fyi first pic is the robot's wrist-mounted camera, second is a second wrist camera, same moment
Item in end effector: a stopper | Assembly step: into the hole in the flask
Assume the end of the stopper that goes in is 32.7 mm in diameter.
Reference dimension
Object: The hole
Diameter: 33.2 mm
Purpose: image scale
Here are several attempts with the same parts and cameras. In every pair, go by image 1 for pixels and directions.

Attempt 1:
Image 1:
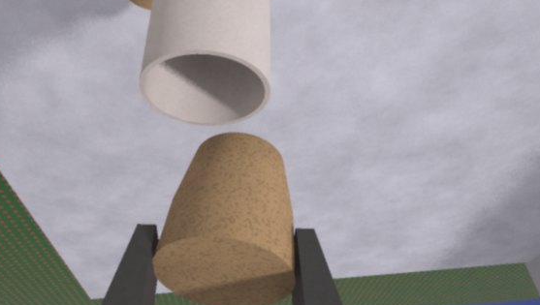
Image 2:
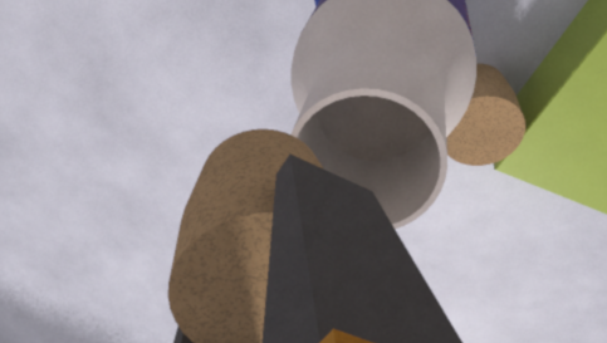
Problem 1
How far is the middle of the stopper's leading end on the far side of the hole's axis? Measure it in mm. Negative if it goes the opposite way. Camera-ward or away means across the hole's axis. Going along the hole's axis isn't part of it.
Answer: 17.9
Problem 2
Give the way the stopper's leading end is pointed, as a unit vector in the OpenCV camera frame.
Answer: [0.11, -0.69, 0.72]

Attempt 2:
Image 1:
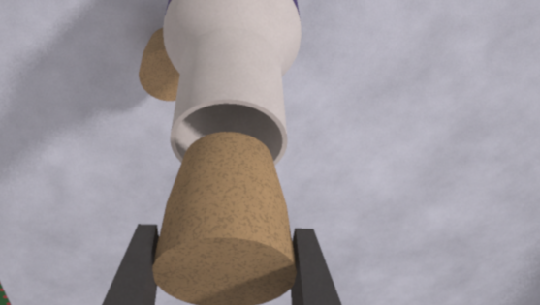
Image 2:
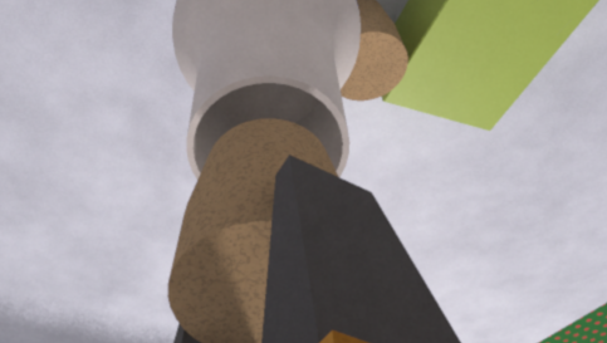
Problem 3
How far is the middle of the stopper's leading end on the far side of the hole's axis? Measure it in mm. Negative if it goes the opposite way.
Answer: 0.0
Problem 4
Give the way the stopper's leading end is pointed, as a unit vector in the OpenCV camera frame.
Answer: [0.01, -0.69, 0.72]

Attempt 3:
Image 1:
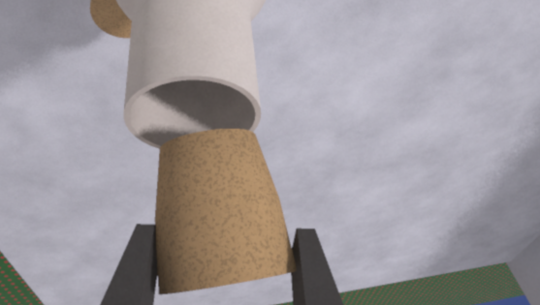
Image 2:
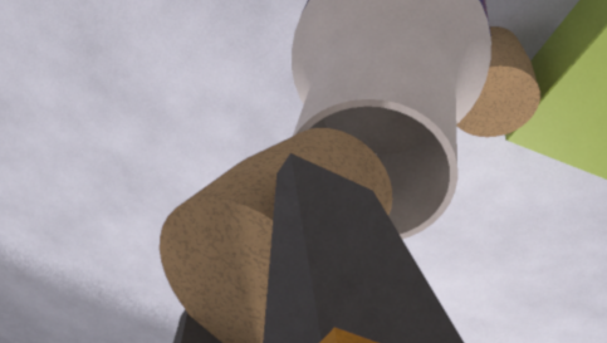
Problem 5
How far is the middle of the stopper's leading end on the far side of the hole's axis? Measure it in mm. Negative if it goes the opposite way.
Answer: 5.9
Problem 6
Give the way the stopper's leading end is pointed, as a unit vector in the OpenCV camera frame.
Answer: [-0.16, -0.94, 0.29]

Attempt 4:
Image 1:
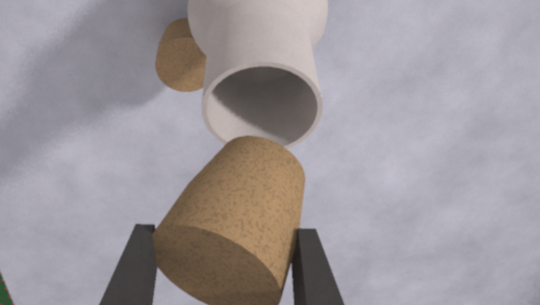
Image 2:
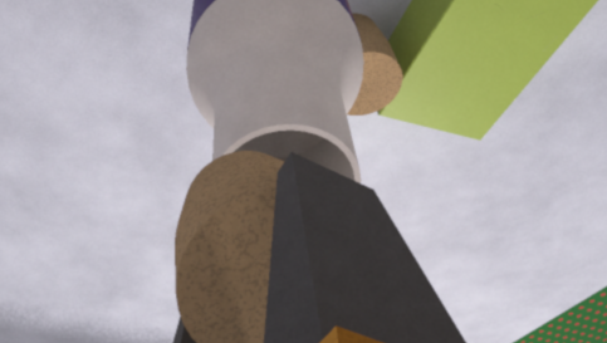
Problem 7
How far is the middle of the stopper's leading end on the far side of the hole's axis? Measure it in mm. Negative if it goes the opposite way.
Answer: 11.3
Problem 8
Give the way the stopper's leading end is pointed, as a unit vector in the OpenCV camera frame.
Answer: [0.36, -0.62, 0.70]

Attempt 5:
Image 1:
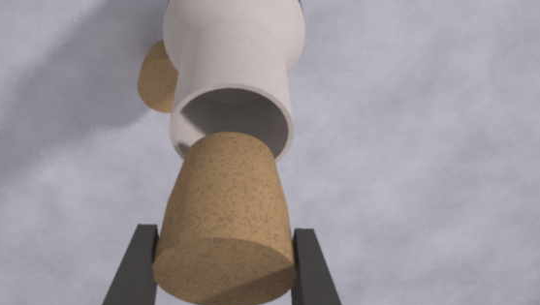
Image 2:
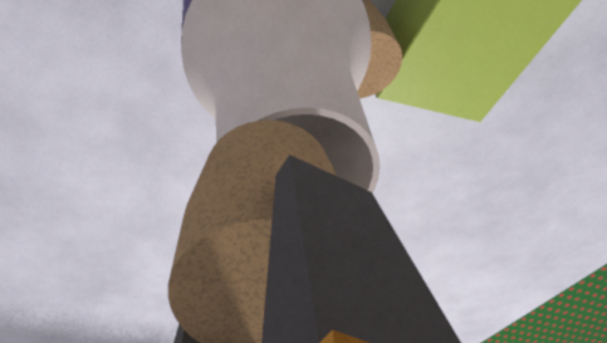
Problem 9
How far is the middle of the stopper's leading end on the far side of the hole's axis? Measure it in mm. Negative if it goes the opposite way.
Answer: 8.4
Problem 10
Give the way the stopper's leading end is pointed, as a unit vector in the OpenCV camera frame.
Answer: [0.02, -0.69, 0.72]
